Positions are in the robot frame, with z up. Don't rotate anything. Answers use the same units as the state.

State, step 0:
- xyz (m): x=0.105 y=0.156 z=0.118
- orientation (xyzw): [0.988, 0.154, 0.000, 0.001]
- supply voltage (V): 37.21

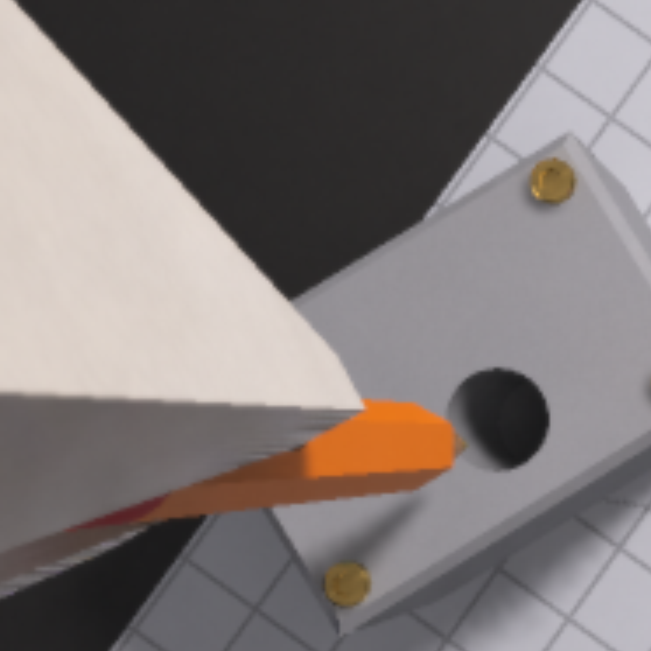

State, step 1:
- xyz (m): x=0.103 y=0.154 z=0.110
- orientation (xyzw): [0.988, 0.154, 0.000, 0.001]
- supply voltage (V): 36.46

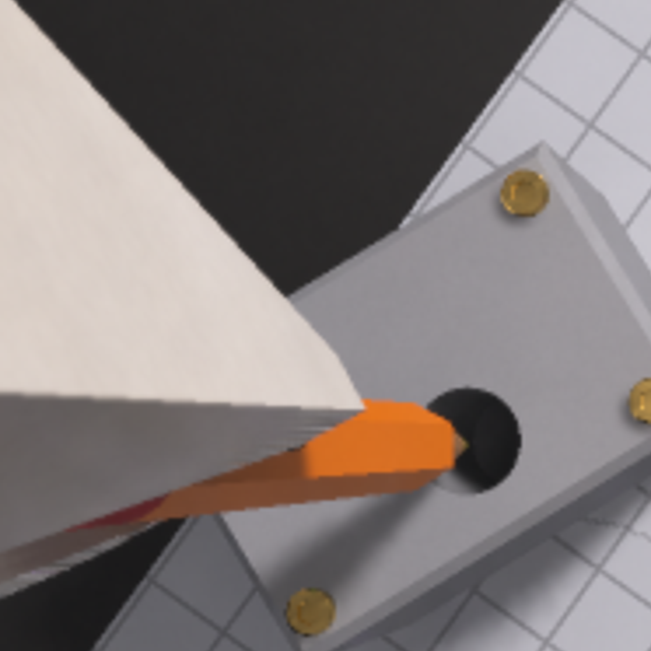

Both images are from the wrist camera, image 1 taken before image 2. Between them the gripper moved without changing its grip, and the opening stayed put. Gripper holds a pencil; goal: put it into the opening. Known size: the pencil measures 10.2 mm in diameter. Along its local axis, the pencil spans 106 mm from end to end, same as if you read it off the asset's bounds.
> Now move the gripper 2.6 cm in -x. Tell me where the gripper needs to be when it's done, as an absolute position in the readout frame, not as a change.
x=0.077 y=0.154 z=0.110
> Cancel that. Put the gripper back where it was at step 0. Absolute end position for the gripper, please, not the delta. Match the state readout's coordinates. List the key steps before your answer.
Now at x=0.103 y=0.154 z=0.110
Move by x=0.002 y=0.002 z=0.008
x: 0.103 + 0.002 = 0.105
y: 0.154 + 0.002 = 0.156
z: 0.110 + 0.008 = 0.118
Answer: x=0.105 y=0.156 z=0.118
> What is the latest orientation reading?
[0.988, 0.154, 0.000, 0.001]
